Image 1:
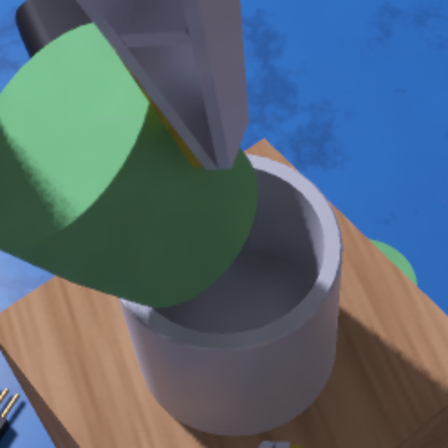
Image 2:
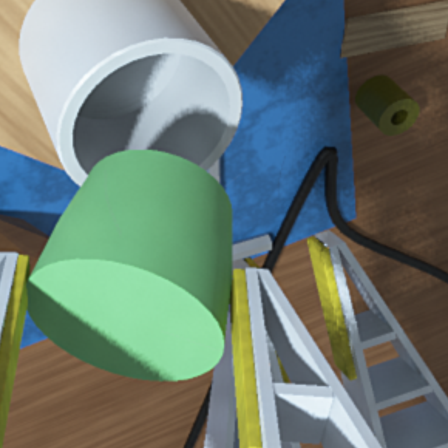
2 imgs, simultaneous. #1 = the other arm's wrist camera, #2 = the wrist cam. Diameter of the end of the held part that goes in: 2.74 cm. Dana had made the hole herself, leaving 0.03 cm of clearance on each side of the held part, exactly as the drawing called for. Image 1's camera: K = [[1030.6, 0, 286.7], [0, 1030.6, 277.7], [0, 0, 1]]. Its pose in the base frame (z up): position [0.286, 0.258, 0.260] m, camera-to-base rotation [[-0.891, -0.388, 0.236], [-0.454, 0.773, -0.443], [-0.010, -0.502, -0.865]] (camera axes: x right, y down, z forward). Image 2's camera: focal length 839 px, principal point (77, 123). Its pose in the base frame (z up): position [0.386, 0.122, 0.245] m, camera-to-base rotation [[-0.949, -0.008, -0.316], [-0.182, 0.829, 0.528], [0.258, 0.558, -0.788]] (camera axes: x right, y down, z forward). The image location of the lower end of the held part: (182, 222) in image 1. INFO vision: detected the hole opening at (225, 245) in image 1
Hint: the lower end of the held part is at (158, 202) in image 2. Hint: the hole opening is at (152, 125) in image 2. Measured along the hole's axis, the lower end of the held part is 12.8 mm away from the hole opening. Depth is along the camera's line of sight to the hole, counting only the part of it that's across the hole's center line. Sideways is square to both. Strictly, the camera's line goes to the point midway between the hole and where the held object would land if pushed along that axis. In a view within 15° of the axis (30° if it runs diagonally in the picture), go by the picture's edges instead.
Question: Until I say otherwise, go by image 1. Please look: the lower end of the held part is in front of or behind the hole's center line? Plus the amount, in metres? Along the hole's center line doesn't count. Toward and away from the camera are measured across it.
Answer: in front, 0.004 m
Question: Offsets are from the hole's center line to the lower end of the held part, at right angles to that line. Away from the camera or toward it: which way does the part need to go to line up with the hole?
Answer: away
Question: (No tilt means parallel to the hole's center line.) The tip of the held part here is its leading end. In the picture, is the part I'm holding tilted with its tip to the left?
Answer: No
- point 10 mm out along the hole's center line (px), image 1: (221, 205)
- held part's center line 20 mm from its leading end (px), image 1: (71, 144)
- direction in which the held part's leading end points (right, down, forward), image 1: [0.56, 0.40, 0.73]
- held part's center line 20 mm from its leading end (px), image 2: (126, 306)
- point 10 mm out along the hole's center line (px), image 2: (173, 161)
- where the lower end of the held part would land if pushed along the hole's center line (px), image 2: (133, 155)
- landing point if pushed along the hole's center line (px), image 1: (191, 272)
